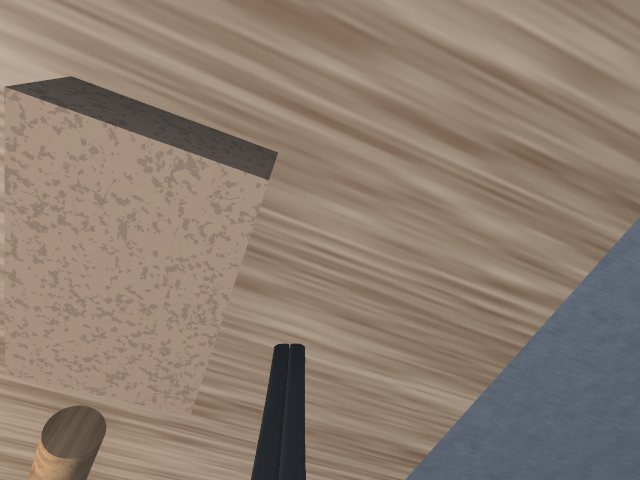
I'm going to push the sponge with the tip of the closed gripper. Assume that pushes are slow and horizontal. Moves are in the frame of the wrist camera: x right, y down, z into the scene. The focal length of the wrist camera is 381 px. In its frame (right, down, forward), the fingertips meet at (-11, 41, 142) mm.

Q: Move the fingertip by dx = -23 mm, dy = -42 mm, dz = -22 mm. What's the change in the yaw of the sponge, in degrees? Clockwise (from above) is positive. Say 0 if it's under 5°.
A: -17

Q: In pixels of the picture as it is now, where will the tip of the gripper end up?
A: (211, 238)
